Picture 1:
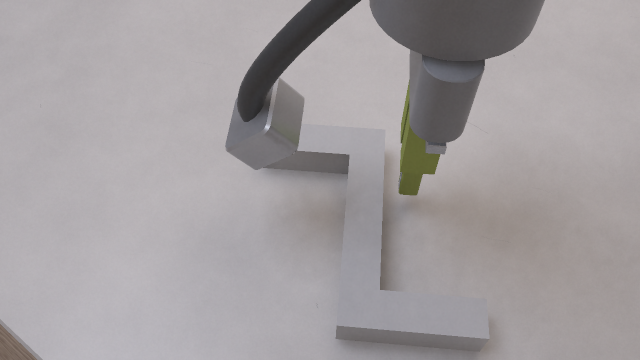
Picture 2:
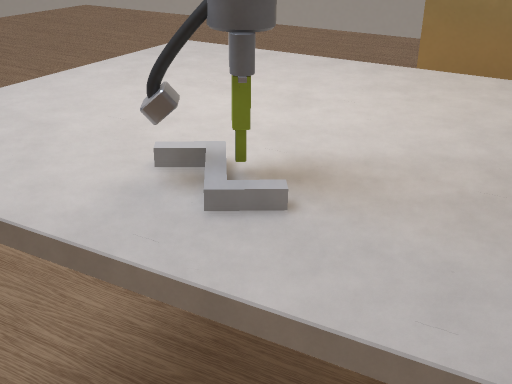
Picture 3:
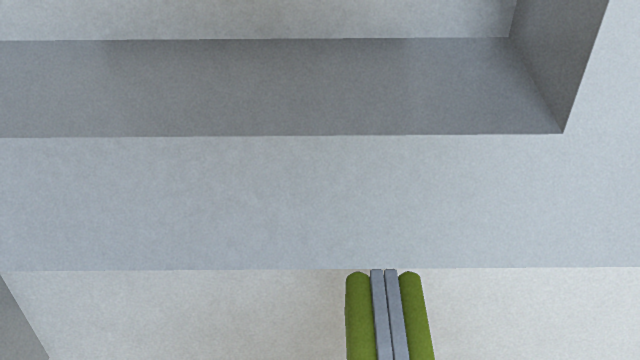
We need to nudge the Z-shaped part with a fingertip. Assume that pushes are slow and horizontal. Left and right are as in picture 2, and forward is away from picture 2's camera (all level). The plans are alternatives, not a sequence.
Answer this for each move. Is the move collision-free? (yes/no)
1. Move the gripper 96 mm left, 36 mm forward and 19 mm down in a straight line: no
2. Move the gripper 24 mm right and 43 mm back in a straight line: yes
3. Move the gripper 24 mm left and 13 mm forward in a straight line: no
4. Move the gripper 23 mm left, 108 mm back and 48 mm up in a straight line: yes
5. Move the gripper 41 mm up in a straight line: yes
